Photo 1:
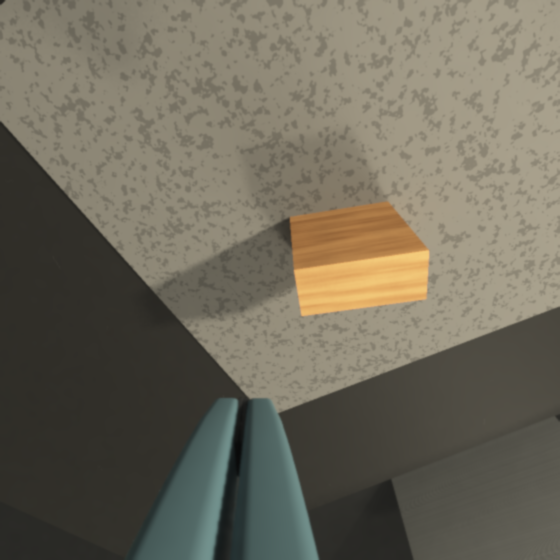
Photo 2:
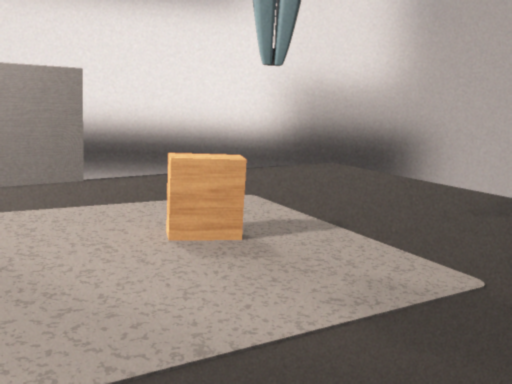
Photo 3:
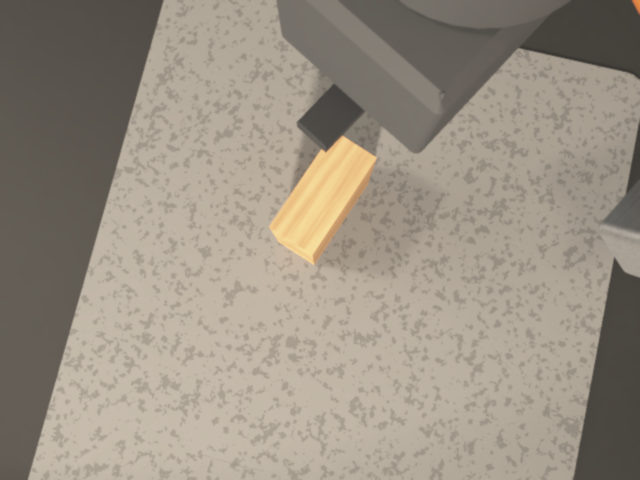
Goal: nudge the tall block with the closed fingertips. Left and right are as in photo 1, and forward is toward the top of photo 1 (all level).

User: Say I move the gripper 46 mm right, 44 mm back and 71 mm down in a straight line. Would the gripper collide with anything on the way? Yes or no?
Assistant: No
